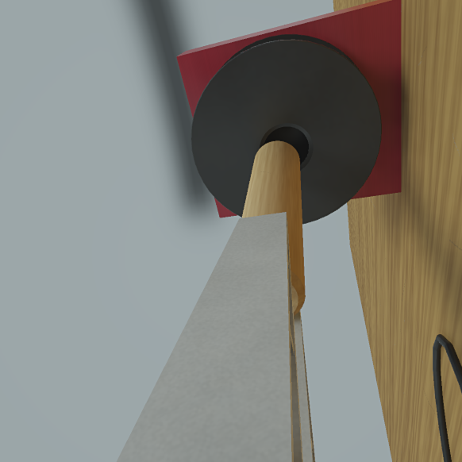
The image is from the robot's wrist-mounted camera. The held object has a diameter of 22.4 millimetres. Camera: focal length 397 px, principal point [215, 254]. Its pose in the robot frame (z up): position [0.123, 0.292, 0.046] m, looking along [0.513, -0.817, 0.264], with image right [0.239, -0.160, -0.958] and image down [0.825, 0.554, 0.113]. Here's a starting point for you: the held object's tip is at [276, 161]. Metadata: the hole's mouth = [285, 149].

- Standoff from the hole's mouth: 6.2 mm
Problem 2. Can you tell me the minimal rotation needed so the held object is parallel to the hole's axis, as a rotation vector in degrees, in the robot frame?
[0, 0, 0]
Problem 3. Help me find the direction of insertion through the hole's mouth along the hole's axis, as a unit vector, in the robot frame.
[0.00, -1.00, 0.00]
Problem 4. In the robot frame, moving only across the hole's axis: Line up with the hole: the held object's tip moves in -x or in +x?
-x
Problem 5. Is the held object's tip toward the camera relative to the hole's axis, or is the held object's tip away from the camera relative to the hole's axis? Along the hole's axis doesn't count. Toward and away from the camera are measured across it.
Away
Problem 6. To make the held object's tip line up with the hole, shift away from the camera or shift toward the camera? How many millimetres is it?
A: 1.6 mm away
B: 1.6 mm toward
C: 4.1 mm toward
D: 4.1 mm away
C
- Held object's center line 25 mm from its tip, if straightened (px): [275, 182]
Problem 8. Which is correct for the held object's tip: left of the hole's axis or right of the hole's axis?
Left
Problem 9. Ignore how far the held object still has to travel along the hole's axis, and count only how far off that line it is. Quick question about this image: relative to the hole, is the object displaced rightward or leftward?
It's displaced leftward.
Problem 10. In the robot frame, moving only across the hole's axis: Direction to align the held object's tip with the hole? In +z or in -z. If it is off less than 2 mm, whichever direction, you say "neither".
-z
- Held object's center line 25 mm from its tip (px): [275, 182]
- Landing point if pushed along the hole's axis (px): [277, 157]
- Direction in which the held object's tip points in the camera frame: [0.16, -0.56, 0.82]
